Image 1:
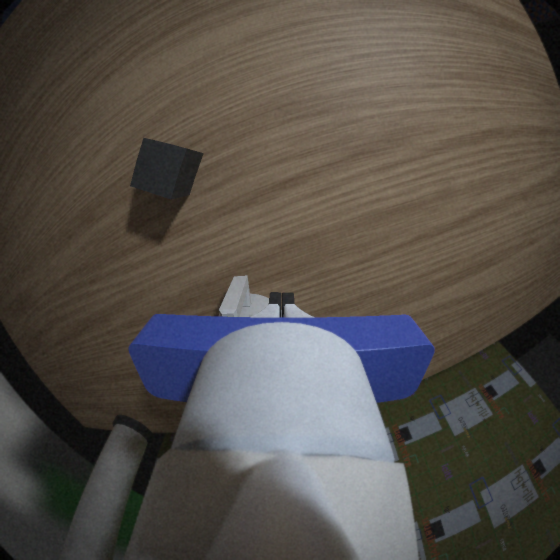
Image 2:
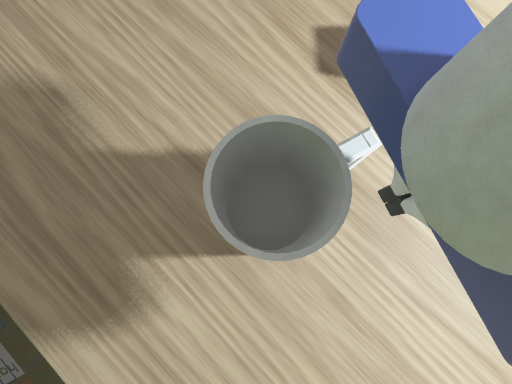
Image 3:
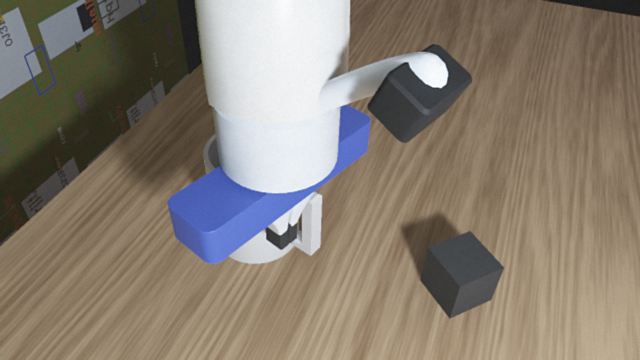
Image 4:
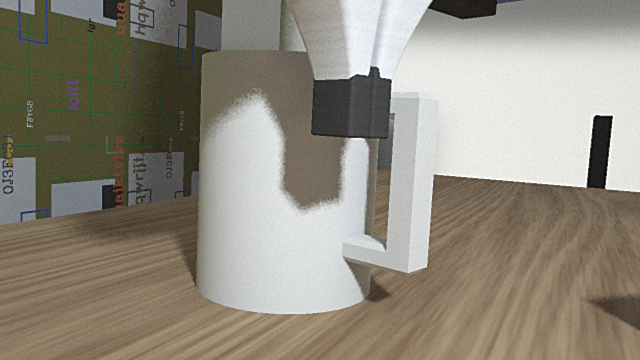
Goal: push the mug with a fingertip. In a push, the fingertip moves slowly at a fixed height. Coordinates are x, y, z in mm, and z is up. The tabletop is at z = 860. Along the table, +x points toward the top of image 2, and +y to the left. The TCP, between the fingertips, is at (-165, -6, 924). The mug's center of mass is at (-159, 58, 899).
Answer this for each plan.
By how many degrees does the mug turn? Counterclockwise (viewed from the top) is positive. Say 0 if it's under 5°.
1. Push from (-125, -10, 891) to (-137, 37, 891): 8
